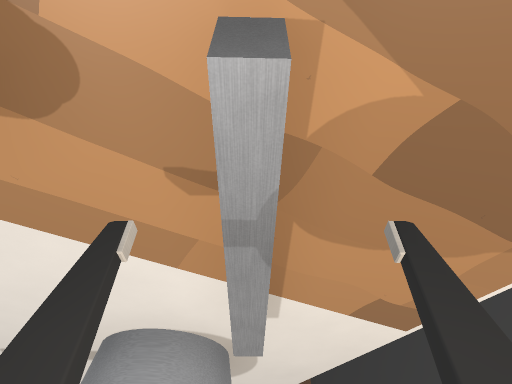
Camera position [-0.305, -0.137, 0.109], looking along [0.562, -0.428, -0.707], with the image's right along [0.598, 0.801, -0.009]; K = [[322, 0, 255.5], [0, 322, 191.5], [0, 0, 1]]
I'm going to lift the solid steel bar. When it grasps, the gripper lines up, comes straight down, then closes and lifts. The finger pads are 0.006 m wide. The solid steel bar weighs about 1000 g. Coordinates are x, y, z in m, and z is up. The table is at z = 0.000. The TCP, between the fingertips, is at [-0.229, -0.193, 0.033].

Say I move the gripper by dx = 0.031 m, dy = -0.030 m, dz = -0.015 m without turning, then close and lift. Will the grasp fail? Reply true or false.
false

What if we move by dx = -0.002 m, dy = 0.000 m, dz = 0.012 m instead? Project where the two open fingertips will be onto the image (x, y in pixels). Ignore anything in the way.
[122, 249] and [393, 250]

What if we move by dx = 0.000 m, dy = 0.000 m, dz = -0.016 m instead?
[146, 194] and [374, 194]

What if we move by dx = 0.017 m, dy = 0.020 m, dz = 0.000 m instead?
[205, 227] and [454, 228]

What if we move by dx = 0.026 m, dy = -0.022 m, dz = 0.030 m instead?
[133, 343] and [377, 344]

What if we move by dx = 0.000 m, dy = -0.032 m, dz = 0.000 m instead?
[87, 253] and [311, 253]

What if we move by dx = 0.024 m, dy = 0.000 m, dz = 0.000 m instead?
[182, 254] and [407, 255]

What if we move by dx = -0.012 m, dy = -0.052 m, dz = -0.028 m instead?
[61, 207] and [254, 207]
